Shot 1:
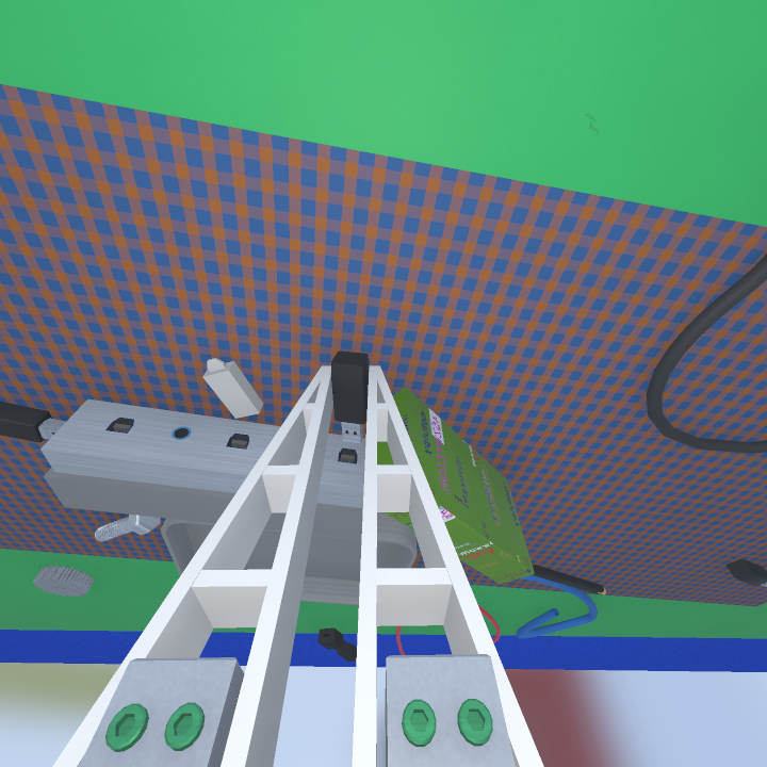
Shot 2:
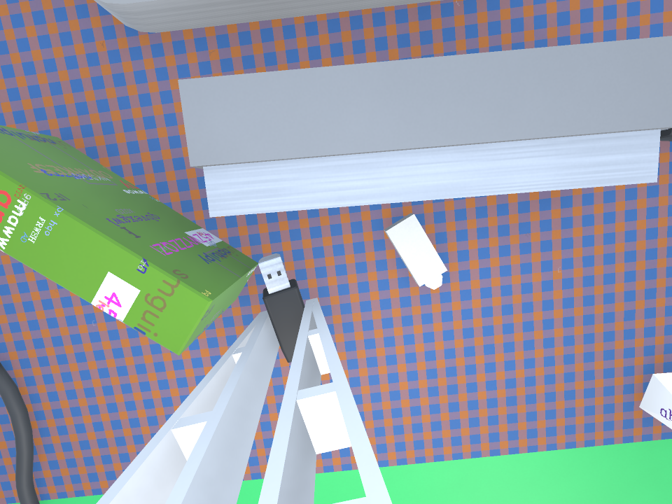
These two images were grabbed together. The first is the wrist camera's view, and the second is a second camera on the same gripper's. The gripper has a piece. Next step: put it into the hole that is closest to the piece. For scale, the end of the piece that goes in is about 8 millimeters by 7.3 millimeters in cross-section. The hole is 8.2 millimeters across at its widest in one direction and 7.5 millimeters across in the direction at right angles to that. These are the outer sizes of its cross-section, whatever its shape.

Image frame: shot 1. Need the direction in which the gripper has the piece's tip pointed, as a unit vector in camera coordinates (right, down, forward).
[-0.01, 0.84, 0.55]
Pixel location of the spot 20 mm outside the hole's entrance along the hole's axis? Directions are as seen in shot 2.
x=272, y=265
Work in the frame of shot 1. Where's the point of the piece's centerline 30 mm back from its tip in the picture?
x=351, y=379
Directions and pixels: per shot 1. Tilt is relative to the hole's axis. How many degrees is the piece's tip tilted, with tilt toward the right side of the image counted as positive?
11.6°
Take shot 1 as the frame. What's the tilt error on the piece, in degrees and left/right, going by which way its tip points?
11.6° right
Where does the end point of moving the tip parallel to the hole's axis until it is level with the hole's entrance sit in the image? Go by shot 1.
x=348, y=459
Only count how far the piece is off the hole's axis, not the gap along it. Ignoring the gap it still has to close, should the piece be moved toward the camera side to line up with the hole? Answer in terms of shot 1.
No
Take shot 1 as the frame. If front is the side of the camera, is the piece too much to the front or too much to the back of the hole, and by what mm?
Too much to the front, 2.3 mm.
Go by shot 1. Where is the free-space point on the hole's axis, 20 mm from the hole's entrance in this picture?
x=354, y=427
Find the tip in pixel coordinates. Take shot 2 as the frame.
x=269, y=257
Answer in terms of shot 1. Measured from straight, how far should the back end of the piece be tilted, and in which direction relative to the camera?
6.1°, toward the camera
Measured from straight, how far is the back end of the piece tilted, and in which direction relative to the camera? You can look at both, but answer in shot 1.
6.1°, away from the camera
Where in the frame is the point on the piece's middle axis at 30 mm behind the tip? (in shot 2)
x=294, y=329
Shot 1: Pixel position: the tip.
x=353, y=437
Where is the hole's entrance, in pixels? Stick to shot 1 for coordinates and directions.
x=348, y=455
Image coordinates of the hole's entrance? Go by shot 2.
x=266, y=211
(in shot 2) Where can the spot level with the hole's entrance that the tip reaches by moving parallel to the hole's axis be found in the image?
x=264, y=211
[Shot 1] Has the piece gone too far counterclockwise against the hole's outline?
No
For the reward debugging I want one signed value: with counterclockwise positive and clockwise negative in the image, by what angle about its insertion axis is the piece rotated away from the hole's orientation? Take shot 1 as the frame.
-11.3°
